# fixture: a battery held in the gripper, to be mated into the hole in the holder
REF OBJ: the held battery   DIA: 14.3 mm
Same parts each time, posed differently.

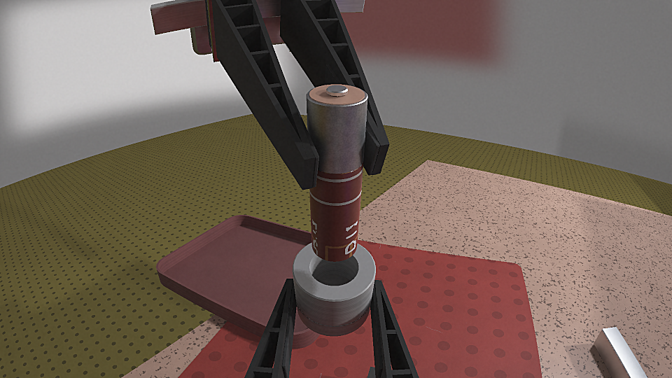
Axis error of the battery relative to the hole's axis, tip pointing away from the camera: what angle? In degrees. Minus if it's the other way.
0
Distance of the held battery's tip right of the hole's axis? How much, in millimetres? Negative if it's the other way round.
0.0
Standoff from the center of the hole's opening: 10.3 mm

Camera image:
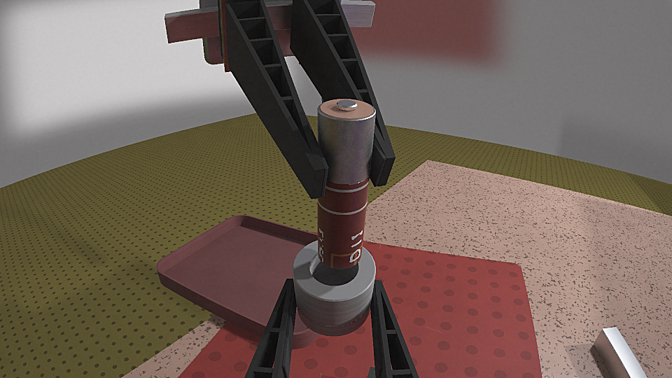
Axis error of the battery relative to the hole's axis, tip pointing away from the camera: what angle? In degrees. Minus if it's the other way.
-2
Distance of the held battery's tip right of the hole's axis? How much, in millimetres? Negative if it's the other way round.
+1.7
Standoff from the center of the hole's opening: 5.8 mm

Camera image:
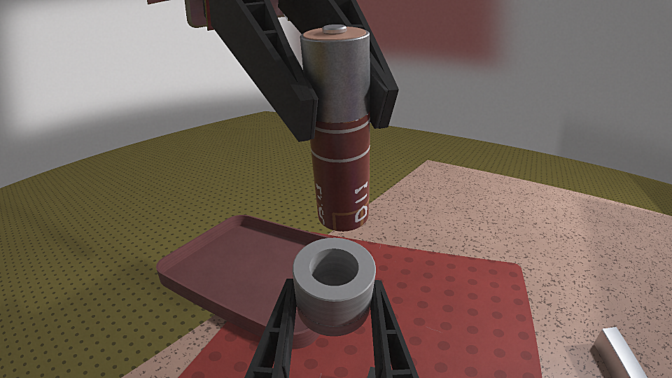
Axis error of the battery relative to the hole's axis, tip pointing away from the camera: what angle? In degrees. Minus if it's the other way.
+1
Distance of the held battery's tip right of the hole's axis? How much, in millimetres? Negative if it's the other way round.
+2.4
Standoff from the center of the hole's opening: 25.6 mm

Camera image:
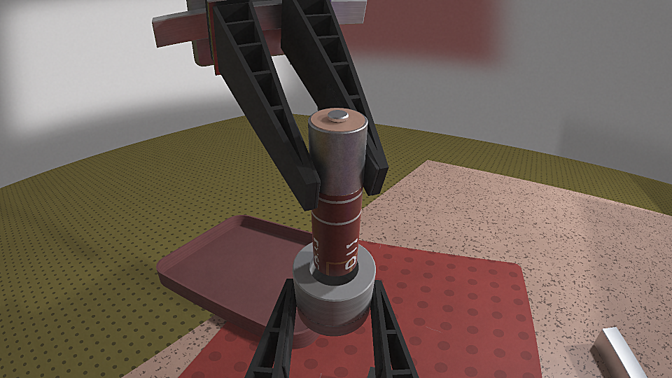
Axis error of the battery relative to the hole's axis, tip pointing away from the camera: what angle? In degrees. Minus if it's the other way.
0
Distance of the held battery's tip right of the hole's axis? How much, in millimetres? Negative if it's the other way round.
+0.3
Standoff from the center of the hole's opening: 4.2 mm

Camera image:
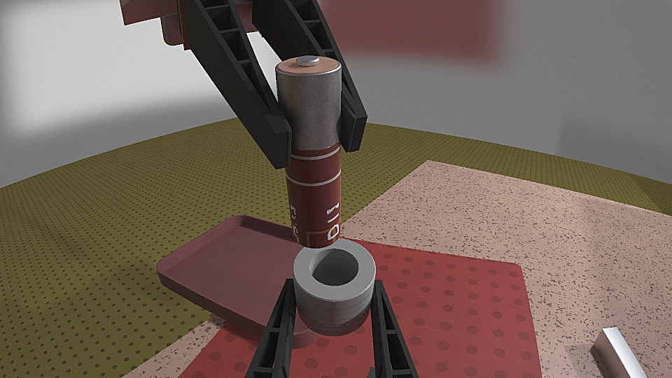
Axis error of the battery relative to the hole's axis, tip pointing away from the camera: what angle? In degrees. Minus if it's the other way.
+1
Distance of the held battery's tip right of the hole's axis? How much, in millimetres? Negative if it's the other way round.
-5.4
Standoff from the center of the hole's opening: 18.2 mm

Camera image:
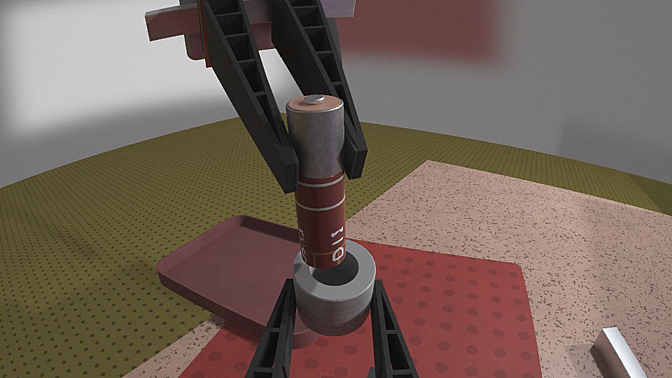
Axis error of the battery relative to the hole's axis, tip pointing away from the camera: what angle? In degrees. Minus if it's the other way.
-5
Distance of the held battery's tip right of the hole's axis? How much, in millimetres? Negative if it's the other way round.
-3.5
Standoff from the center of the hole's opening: 6.7 mm

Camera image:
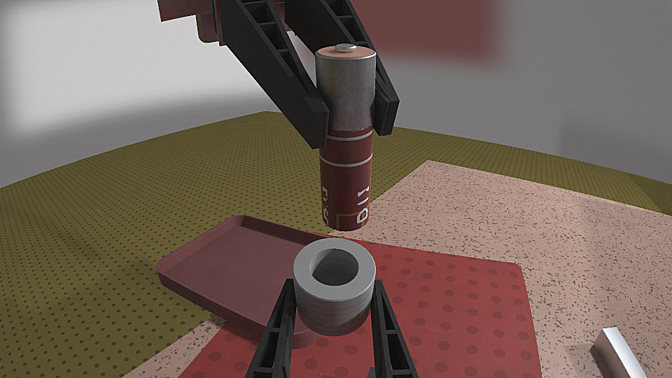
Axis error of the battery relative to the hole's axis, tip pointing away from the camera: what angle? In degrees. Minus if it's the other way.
-1
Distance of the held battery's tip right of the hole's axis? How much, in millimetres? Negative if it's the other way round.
+3.2
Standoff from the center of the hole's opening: 19.5 mm

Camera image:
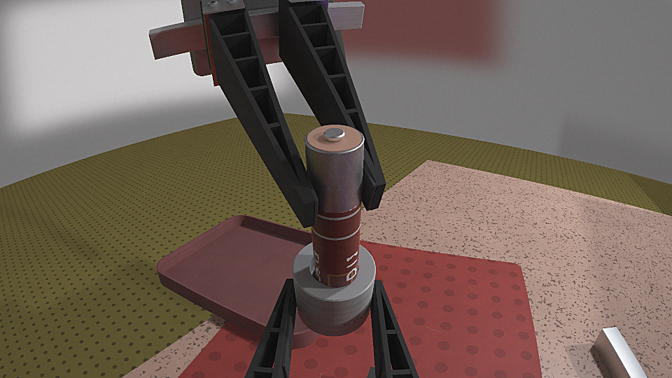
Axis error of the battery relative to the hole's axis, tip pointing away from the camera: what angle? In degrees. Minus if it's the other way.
+1
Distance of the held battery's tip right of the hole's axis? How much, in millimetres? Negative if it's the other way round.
+0.8
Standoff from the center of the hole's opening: 0.3 mm
